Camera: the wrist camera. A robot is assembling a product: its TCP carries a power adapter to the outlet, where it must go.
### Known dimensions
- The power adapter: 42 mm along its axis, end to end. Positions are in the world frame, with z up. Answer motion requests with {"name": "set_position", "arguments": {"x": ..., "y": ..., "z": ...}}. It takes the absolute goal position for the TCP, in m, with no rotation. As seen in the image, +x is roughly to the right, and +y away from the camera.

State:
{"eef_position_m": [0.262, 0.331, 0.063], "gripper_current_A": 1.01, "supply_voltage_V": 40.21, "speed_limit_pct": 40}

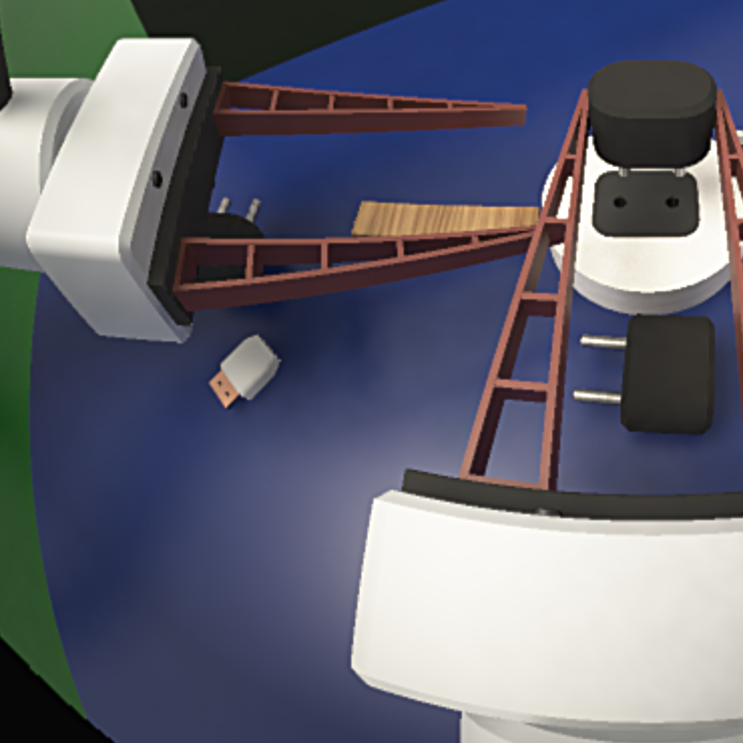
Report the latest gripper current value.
1.01 A
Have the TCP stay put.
{"name": "set_position", "arguments": {"x": 0.262, "y": 0.331, "z": 0.063}}
